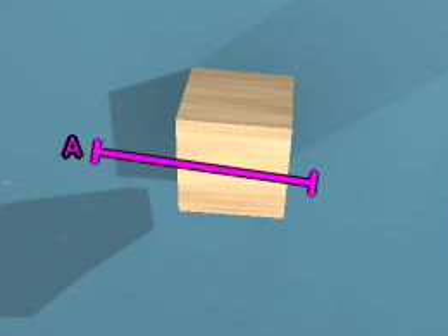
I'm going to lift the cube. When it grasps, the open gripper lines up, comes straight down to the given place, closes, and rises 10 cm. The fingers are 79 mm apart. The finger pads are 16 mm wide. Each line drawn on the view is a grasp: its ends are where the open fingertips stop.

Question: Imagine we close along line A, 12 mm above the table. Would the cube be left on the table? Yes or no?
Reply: No
